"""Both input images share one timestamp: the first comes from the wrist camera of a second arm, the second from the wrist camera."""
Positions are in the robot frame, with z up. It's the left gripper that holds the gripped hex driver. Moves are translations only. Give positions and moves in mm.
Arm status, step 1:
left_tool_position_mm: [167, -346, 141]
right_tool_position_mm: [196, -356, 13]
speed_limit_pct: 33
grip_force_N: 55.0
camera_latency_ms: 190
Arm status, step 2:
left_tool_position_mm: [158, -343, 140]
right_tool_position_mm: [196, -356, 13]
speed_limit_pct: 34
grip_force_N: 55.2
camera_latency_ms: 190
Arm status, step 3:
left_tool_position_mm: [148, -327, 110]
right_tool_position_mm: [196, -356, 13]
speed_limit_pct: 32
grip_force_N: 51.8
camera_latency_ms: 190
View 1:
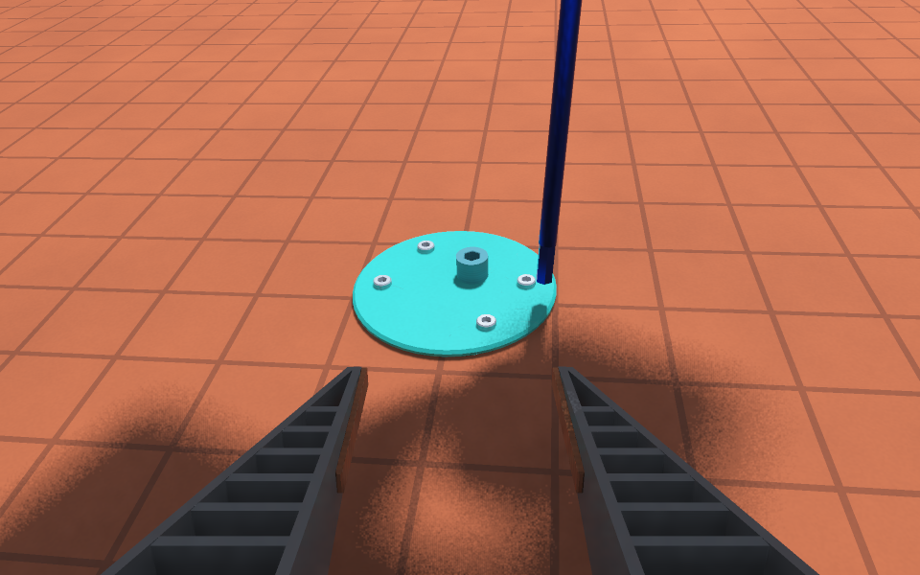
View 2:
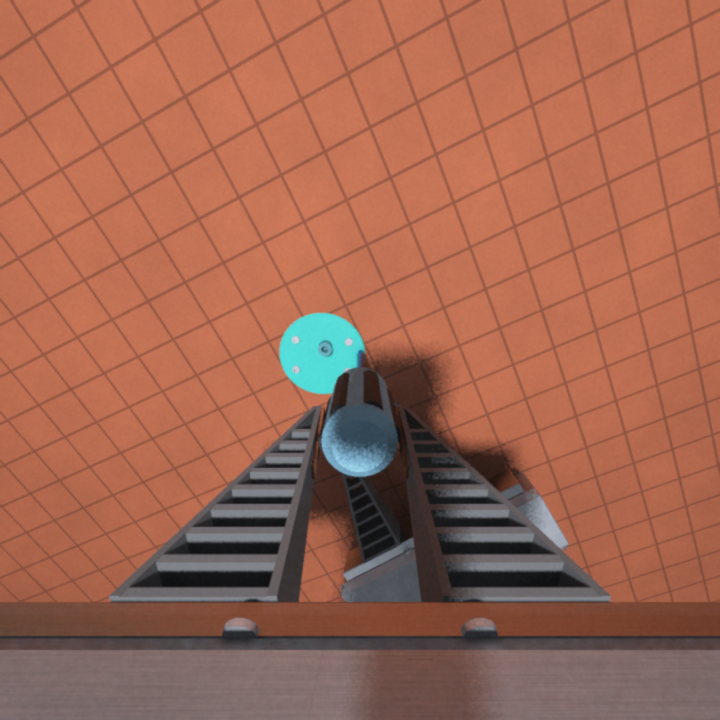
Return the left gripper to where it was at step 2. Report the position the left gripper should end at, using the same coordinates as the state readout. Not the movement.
[158, -343, 140]
